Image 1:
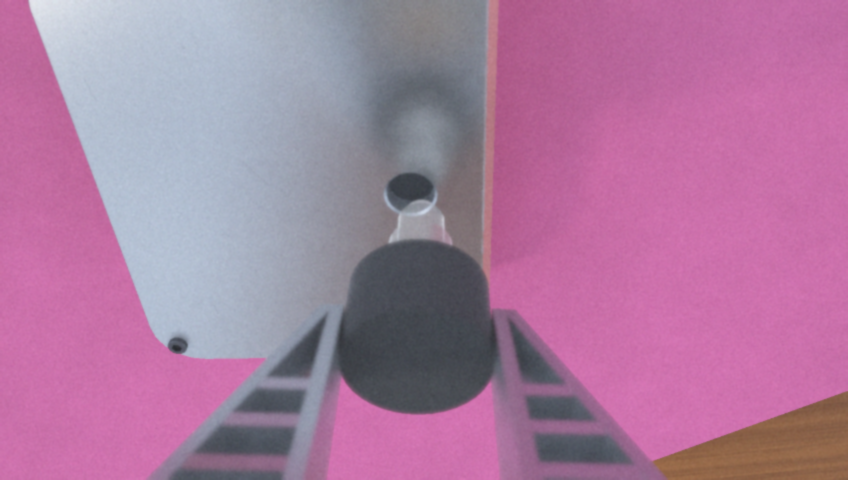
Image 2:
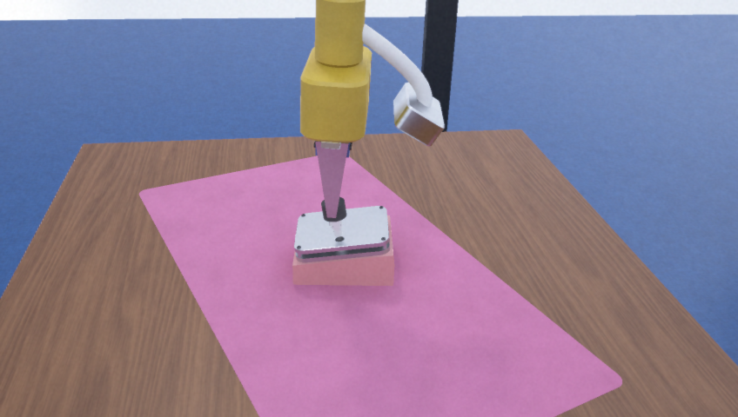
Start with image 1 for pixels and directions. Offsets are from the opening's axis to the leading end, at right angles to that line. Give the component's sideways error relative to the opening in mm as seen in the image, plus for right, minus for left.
+2.2 mm
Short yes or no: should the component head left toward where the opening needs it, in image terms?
Yes
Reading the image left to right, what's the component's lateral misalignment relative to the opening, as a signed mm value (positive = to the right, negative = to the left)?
+2.2 mm
